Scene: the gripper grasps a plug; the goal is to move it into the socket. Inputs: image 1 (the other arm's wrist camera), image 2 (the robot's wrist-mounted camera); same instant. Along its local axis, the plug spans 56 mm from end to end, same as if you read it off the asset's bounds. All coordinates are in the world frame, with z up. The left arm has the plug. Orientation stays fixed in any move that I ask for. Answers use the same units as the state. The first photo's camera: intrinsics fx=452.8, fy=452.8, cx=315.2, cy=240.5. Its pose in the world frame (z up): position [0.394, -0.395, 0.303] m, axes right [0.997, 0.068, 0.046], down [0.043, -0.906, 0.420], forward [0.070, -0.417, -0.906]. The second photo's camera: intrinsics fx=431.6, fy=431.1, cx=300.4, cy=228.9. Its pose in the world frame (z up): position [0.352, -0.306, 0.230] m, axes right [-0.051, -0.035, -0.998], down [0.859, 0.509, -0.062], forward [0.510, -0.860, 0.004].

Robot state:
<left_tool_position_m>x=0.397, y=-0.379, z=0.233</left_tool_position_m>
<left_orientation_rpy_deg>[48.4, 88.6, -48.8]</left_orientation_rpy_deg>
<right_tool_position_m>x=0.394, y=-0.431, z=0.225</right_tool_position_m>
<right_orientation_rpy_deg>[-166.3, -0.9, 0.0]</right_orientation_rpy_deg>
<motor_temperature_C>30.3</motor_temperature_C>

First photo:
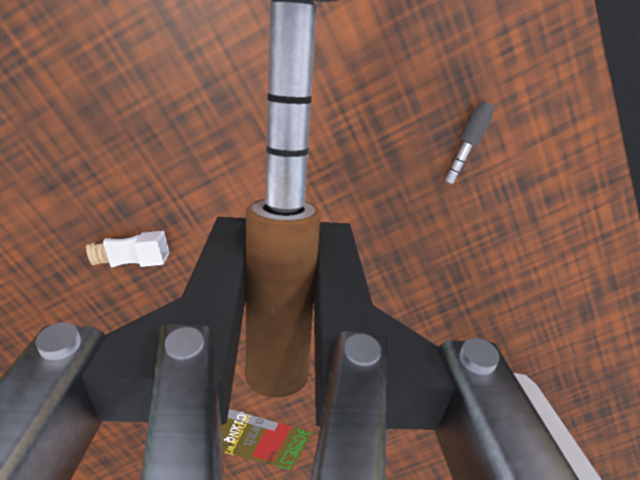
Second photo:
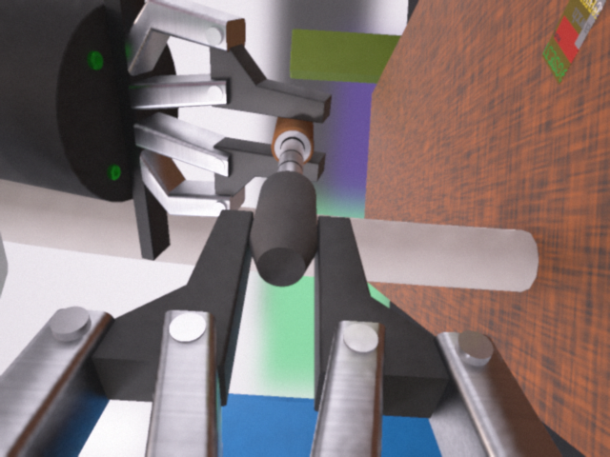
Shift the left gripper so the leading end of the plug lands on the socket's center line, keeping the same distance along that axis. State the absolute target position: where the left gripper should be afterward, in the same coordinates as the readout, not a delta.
x=0.397, y=-0.379, z=0.233
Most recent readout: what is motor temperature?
30.3 C
